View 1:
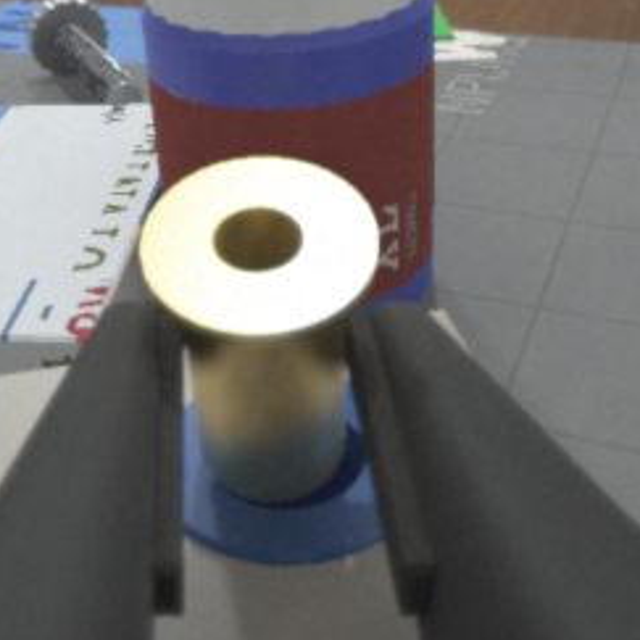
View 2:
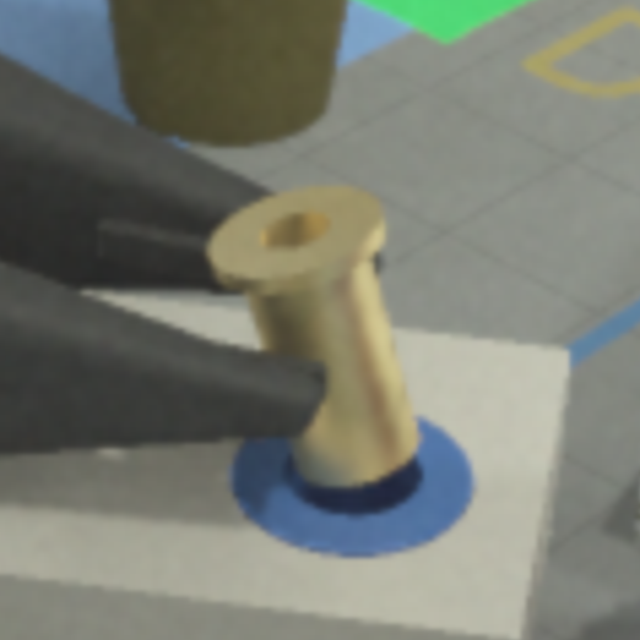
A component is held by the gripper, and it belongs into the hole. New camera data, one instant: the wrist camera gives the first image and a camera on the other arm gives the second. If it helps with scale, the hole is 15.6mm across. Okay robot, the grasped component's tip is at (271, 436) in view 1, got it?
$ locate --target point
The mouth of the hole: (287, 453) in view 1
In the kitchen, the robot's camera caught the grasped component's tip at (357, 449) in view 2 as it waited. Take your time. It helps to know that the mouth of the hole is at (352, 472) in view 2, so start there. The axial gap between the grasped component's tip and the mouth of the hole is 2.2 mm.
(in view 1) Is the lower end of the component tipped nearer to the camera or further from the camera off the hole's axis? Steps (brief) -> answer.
If it were straight, the component would be seen about 50° from end-on
It's seen about 33° from end-on
Its upper end leans 50 - 33 = 17° nearer to the camera, so its lower end points further from the camera
Answer: Further
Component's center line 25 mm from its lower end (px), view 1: (259, 266)
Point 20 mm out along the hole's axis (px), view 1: (275, 282)
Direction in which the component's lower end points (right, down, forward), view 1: [0.09, 0.74, 0.66]
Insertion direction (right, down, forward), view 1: [0.09, 0.90, 0.43]
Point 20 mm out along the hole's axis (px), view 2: (359, 324)
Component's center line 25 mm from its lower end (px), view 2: (303, 258)
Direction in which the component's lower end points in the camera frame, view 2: [0.21, 0.86, 0.47]
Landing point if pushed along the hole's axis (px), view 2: (356, 465)
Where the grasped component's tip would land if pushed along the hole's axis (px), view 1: (272, 453)
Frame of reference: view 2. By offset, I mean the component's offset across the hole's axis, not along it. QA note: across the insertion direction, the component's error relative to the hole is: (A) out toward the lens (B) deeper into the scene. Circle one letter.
B
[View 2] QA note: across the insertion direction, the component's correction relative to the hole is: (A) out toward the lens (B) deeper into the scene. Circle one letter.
A
